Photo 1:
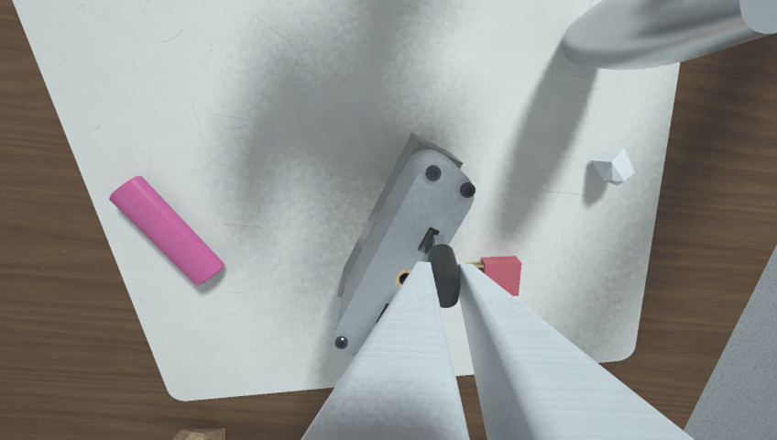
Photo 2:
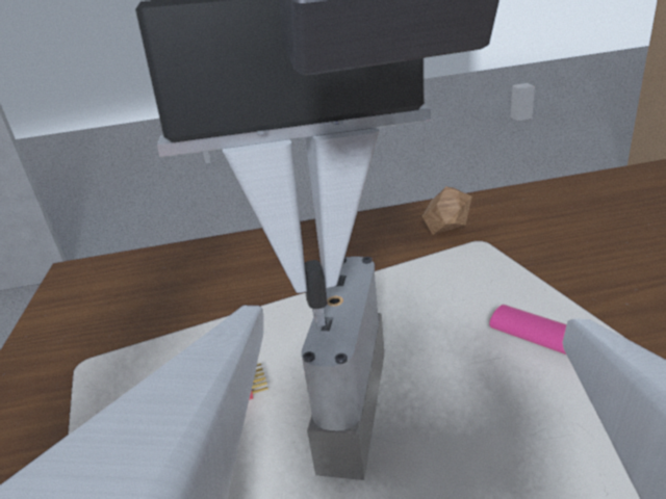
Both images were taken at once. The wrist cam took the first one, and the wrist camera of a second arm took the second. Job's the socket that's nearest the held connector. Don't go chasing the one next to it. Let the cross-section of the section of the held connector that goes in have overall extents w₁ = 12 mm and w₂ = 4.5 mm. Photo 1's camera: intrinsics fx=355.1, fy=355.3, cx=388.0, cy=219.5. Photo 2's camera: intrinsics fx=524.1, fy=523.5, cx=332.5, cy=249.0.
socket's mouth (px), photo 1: (428, 240)
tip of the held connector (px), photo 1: (437, 247)
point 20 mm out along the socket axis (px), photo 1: (434, 260)
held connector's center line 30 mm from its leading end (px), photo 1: (445, 285)
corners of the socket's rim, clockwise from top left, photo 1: (429, 226), (440, 231), (426, 254), (416, 250)
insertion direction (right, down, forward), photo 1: [-0.01, -0.33, 0.94]
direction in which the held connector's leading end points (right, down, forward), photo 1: [0.03, -0.40, 0.91]
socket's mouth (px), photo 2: (327, 323)
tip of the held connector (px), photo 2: (318, 320)
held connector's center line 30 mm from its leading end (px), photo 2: (313, 272)
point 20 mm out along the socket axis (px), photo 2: (323, 294)
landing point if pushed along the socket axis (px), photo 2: (319, 323)
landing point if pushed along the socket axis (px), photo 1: (436, 245)
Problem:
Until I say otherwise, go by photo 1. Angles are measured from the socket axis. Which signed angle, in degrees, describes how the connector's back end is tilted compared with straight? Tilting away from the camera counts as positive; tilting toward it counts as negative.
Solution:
+3°
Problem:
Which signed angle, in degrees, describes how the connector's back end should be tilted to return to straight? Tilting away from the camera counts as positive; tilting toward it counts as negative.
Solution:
-3°
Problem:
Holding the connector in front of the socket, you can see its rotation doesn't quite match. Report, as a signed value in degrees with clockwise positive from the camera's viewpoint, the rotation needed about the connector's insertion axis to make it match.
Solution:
+25 degrees
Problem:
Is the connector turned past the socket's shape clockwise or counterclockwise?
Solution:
counterclockwise
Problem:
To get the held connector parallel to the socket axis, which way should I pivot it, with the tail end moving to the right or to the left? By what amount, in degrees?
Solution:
right, 4°
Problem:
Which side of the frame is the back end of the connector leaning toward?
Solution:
Left
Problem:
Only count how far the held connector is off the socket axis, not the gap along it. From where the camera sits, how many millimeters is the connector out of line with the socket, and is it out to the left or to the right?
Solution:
3.0 mm, to the right
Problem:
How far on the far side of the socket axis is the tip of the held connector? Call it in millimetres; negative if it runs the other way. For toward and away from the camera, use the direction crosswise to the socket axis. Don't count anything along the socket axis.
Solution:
3.4
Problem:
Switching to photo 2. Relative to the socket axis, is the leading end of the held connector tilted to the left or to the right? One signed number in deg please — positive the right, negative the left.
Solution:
-2
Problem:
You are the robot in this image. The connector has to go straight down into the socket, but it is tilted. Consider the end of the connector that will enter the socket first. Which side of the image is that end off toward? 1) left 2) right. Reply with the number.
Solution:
1
